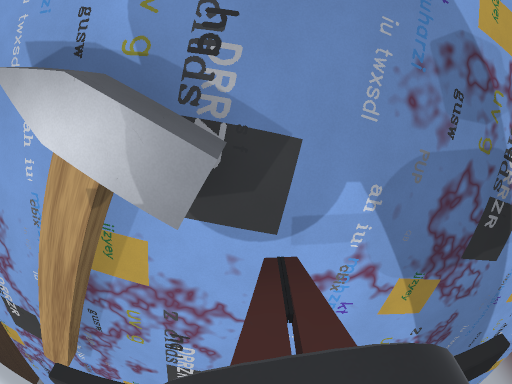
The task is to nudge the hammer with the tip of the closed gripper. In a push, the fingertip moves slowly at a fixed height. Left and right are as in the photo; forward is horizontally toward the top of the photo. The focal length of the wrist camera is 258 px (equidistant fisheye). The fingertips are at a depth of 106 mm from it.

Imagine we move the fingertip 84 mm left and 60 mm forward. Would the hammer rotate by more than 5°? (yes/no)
yes

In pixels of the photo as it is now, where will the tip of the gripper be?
(74, 127)

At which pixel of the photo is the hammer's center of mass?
(94, 154)
